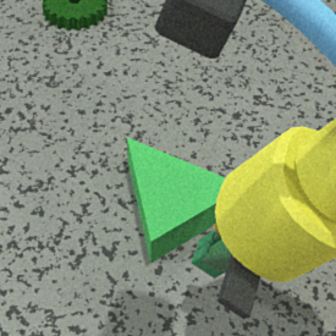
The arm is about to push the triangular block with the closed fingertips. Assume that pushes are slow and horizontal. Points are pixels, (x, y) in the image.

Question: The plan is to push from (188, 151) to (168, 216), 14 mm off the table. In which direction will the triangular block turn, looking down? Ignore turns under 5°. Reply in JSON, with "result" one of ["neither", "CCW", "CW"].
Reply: {"result": "neither"}
